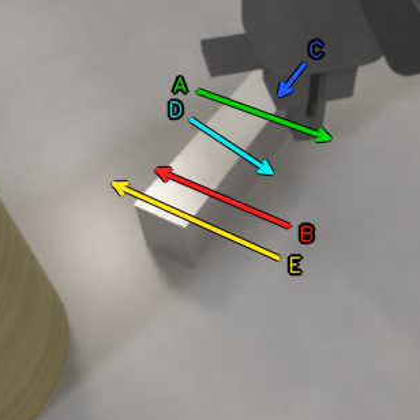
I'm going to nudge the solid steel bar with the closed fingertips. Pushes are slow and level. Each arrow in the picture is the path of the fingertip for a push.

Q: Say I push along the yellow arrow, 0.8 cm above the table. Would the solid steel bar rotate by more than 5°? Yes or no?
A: Yes

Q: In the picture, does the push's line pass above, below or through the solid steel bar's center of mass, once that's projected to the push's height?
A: Below it

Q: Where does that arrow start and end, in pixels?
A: From [278, 258] to [114, 184]
